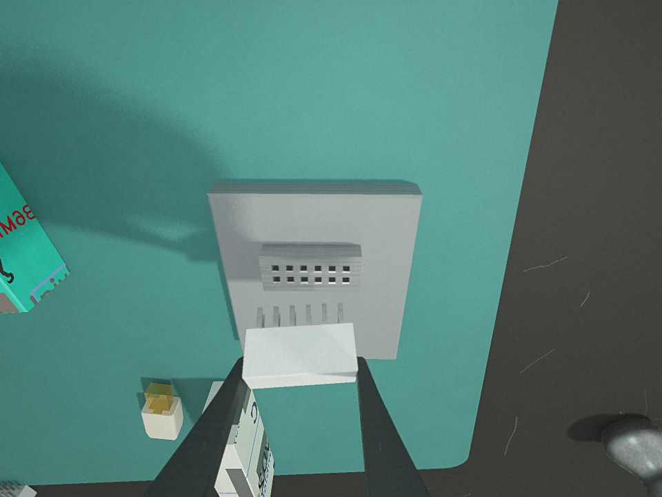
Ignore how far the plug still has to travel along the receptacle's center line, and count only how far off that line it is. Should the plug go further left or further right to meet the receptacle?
right
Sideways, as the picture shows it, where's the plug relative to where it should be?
Too far left
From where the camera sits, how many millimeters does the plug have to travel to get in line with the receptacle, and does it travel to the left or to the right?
2 mm, to the right
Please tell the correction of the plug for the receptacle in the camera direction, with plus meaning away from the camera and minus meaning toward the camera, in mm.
-2 mm
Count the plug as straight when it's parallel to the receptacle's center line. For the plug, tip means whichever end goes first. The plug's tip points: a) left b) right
a
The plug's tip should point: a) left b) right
b
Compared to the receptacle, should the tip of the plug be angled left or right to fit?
Right.
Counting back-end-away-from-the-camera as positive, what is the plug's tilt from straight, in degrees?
19 degrees
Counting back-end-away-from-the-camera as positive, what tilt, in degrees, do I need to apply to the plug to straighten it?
-19 degrees
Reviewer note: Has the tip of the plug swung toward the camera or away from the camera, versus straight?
The tip has swung 19° toward the camera.
